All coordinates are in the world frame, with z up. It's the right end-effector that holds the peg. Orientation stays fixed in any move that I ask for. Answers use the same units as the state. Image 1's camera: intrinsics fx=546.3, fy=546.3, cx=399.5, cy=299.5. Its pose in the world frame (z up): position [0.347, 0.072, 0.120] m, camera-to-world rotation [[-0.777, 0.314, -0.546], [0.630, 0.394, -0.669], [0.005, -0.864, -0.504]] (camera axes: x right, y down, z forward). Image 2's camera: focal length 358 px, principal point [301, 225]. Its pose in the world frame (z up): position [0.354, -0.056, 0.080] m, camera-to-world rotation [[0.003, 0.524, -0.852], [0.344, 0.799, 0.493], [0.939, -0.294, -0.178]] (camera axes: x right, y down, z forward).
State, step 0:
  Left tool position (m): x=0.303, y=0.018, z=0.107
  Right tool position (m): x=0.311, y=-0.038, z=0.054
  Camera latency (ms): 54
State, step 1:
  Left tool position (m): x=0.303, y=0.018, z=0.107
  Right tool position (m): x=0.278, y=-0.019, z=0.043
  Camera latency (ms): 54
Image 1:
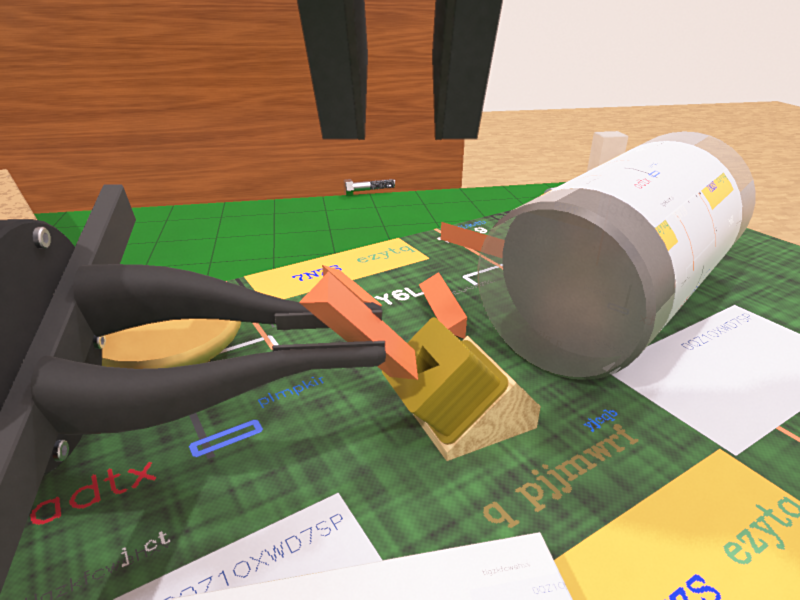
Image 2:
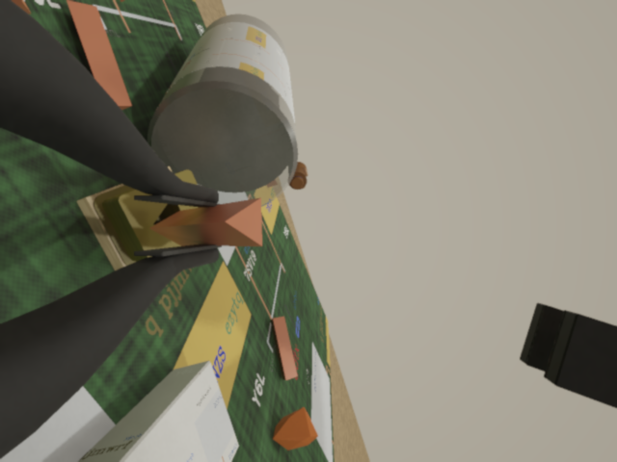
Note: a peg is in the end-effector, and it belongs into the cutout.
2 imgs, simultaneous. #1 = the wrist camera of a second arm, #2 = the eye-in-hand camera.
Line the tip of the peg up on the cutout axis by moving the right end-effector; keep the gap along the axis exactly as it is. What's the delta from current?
x=-0.003, y=-0.002, z=0.002
